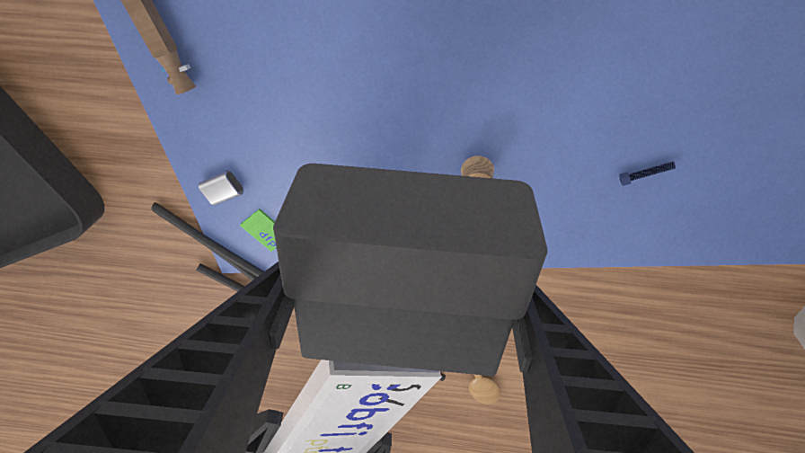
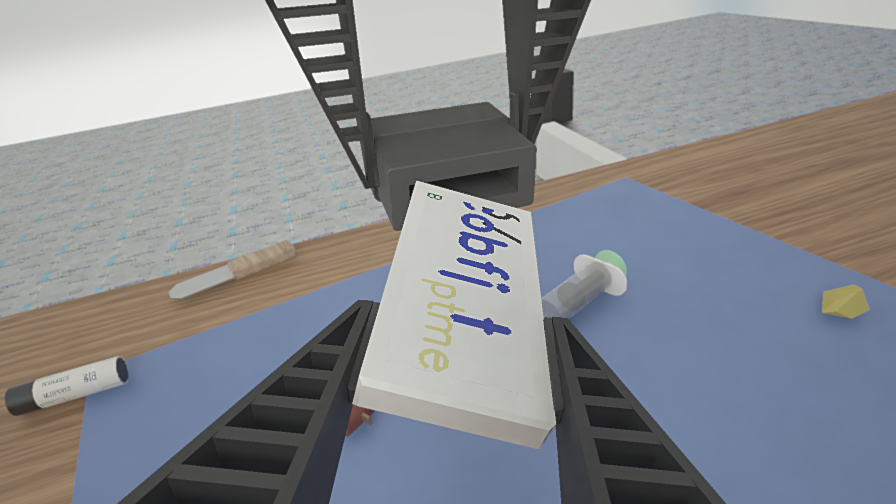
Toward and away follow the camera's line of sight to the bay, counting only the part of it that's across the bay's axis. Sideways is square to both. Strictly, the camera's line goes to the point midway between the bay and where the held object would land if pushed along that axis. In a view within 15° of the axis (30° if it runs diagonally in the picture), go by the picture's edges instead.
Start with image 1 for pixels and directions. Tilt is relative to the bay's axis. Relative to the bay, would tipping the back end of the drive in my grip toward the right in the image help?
Yes
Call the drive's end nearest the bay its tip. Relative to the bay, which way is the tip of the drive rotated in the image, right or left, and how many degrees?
Right, 22 degrees
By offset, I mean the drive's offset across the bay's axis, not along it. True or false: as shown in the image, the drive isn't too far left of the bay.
False
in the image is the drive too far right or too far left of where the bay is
too far left
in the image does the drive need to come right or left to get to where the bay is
right
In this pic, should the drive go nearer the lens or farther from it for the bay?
Farther
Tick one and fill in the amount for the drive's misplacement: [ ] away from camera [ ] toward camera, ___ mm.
Toward camera, 1 mm
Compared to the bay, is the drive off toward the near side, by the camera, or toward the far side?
Toward the near side, 1 mm.
